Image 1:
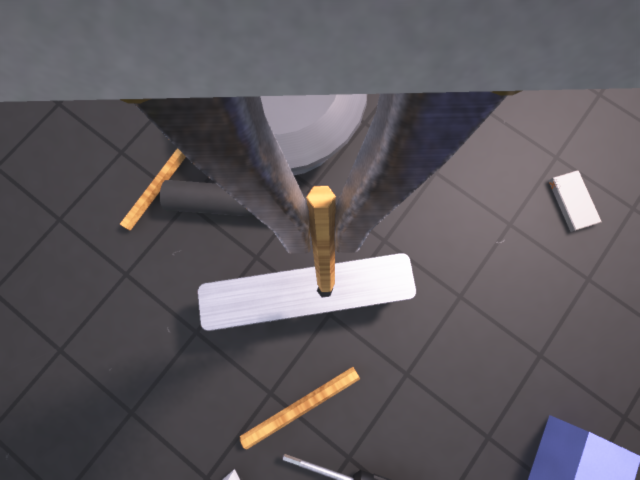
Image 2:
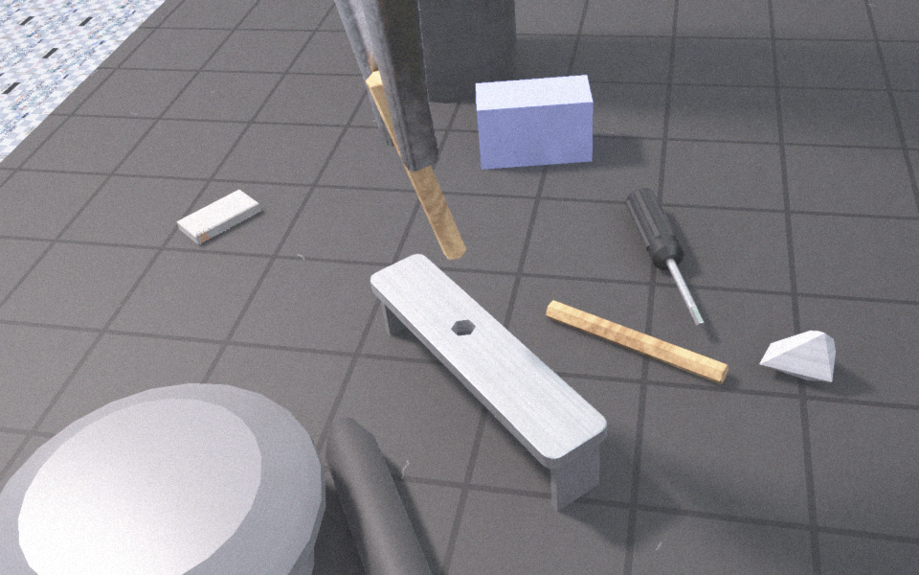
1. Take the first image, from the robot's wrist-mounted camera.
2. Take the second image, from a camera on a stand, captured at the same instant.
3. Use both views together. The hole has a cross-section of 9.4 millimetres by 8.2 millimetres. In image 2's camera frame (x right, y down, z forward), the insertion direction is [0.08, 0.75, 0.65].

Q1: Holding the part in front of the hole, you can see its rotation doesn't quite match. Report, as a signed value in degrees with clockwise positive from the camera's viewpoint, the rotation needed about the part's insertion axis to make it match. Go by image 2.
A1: -7.8 degrees
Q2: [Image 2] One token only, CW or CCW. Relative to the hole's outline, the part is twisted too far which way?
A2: CW
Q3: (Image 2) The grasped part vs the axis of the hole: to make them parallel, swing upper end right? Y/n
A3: yes
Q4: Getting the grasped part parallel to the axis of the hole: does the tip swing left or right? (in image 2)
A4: left
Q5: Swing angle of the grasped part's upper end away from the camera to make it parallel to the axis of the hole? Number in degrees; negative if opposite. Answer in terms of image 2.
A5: 7.3
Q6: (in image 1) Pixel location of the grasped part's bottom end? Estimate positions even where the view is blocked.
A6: [326, 284]
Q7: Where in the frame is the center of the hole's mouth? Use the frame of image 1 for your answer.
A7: [324, 289]
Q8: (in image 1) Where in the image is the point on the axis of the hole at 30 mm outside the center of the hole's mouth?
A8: [326, 285]
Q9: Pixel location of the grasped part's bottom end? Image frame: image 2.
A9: [455, 251]
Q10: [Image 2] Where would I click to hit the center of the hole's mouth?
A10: [463, 327]
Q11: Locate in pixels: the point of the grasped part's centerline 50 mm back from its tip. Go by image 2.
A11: [407, 144]
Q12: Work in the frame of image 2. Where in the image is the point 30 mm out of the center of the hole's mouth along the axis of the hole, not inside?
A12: [456, 264]
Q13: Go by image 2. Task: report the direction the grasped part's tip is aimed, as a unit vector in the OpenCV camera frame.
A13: [0.29, 0.63, 0.72]
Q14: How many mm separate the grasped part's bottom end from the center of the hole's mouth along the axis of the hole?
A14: 36 mm
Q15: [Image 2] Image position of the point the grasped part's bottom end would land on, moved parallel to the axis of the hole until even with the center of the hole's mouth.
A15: [463, 327]
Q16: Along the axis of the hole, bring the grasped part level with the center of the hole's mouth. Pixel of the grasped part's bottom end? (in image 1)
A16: [324, 289]
